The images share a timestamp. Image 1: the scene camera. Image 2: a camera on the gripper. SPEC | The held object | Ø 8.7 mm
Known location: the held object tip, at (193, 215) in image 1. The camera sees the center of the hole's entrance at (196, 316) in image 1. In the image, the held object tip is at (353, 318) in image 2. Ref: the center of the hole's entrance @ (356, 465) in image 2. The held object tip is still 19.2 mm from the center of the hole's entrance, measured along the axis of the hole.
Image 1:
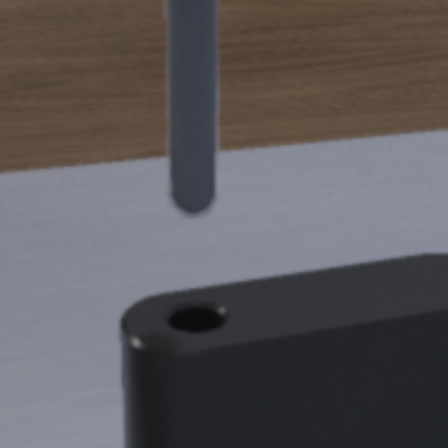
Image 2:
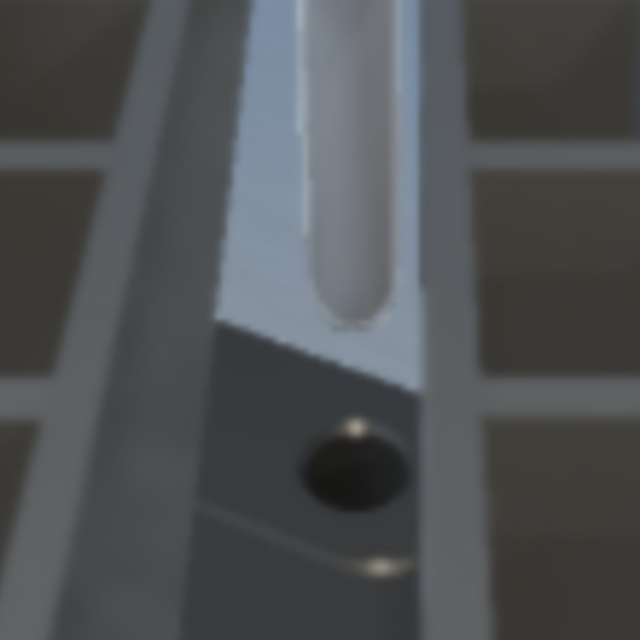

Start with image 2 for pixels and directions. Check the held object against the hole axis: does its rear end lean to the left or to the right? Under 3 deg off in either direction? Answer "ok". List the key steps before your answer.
Lower end at (353, 318)
30 mm back along its center line: (349, 48)
If it were straight, that would be at (349, 48)
The difference has a component of 0.0 px to the left
At about 11.67 px/mm, that's 0.0 / 11.67 = 0.0 mm
Its rear end leans asin(0.0 / 30) = 0° that way
Answer: ok
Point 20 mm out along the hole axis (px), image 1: (196, 213)
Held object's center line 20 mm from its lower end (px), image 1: (192, 106)
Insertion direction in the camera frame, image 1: [-0.06, 0.90, 0.43]
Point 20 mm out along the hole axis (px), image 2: (354, 306)
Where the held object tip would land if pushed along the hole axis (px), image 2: (355, 471)
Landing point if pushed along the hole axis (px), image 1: (193, 315)
